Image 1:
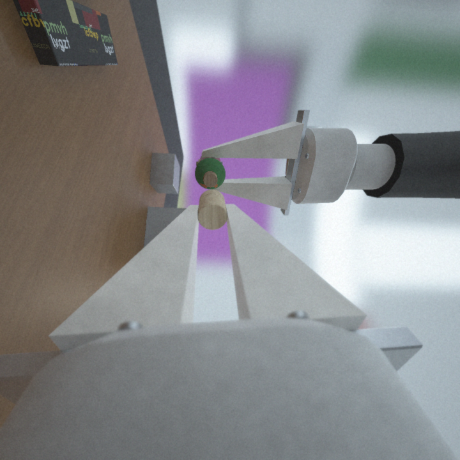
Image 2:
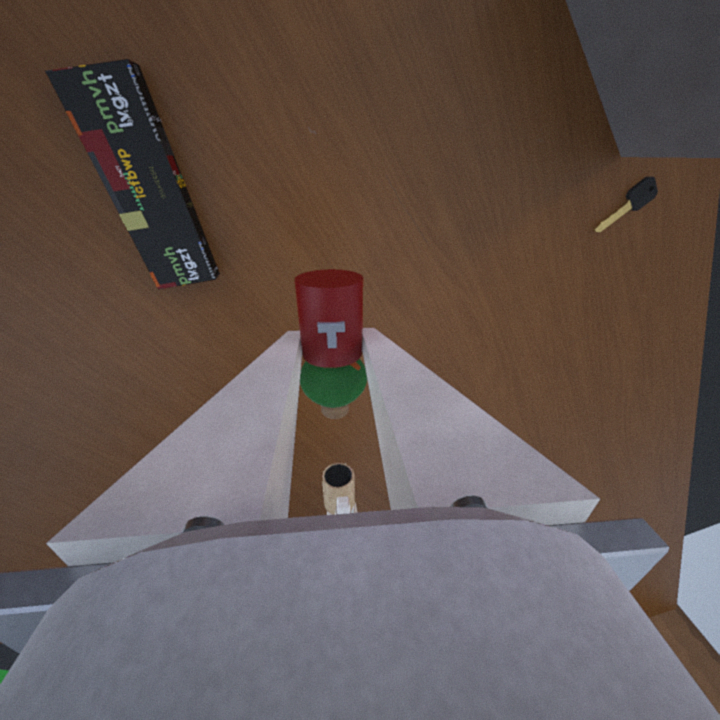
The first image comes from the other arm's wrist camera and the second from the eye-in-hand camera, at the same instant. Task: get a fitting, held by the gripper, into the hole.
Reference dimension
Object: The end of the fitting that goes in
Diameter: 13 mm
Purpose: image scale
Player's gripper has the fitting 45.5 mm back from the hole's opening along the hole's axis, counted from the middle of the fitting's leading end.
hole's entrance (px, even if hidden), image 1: (212, 201)
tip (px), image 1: (210, 180)
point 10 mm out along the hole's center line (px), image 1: (211, 195)
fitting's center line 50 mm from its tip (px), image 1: (210, 165)
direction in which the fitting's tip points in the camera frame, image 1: [0.07, 0.55, -0.83]
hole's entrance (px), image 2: (338, 475)
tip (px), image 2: (335, 410)
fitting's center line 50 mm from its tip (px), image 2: (330, 311)
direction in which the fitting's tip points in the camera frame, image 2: [0.00, 0.85, 0.52]
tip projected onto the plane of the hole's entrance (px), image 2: (338, 474)
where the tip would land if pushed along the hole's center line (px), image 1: (210, 201)

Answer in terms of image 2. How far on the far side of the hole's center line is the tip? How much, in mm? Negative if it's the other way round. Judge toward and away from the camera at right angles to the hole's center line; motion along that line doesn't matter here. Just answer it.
0.8

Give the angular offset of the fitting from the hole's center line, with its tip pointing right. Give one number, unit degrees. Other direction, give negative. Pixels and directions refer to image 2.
0

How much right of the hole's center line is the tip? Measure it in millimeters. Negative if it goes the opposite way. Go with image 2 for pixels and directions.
0.0
